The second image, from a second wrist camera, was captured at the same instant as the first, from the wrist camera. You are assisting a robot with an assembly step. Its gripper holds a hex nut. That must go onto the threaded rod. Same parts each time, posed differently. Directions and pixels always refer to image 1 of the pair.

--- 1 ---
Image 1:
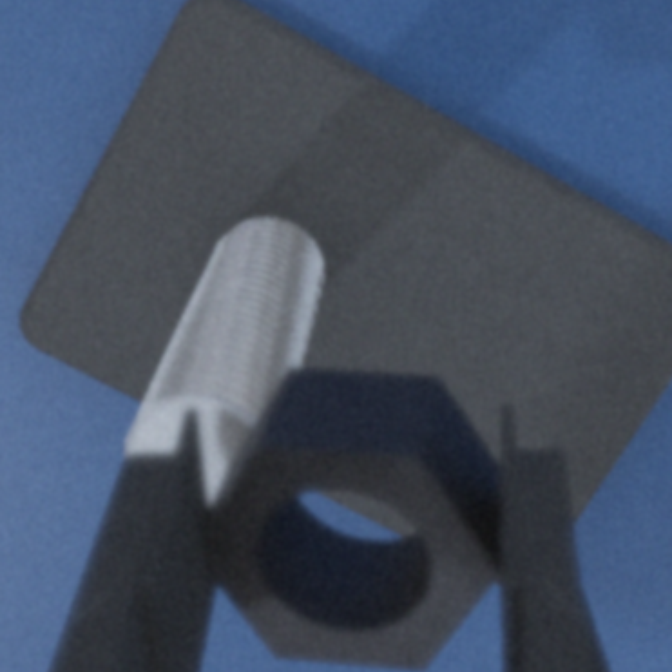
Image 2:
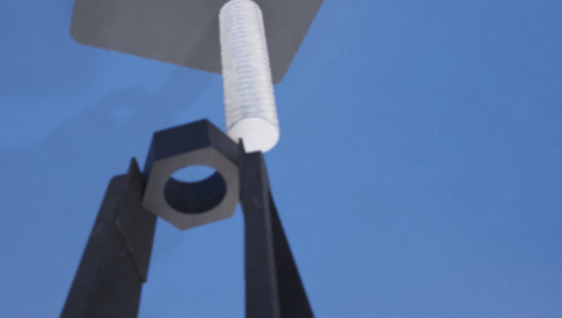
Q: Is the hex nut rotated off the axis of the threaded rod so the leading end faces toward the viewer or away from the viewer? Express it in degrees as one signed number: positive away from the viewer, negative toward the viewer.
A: -12
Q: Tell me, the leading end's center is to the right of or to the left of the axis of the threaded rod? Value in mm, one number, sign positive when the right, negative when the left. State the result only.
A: 10.8

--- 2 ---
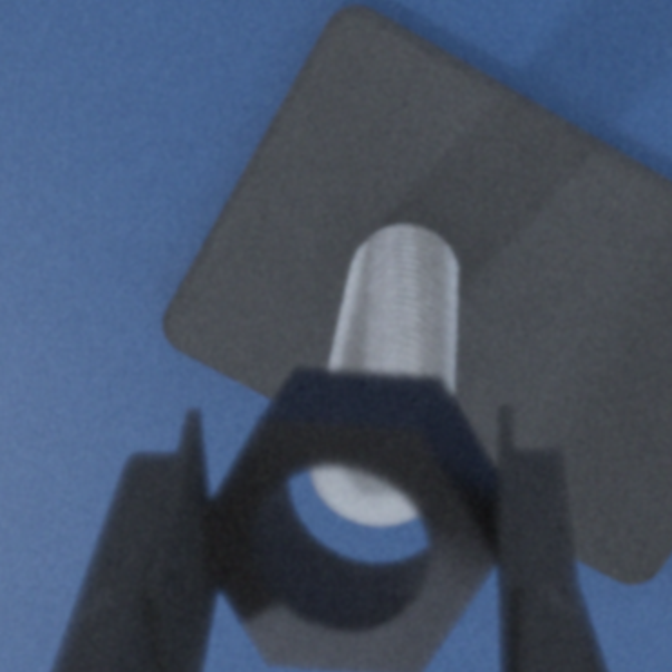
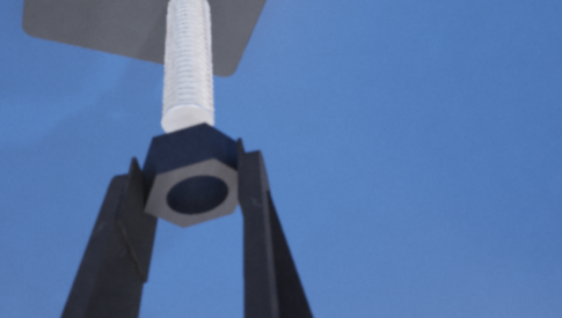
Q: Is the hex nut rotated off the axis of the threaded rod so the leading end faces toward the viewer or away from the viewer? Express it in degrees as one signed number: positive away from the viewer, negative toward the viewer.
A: 1
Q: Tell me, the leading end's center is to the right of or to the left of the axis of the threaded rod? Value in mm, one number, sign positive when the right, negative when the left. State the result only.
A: -0.3
